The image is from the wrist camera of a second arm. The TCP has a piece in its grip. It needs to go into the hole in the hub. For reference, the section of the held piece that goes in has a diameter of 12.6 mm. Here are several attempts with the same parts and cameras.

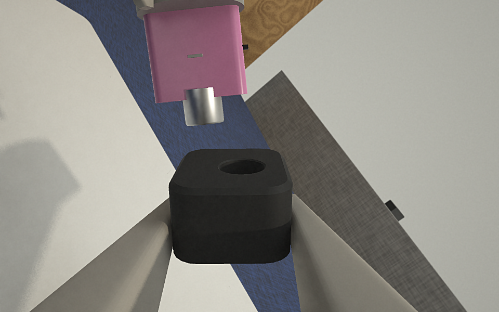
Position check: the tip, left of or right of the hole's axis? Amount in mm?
Left, 11 mm
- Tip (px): (205, 123)

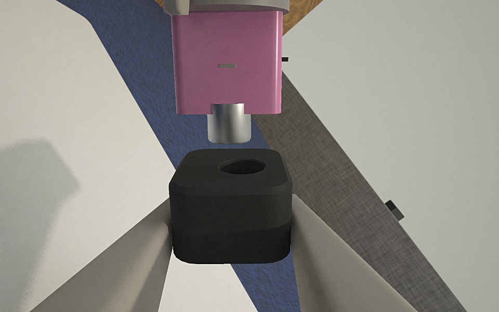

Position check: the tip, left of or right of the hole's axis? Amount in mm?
Left, 4 mm
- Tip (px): (229, 139)

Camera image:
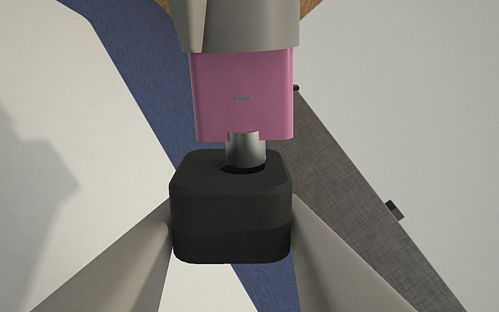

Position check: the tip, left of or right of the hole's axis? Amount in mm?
Right, 1 mm
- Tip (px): (246, 160)
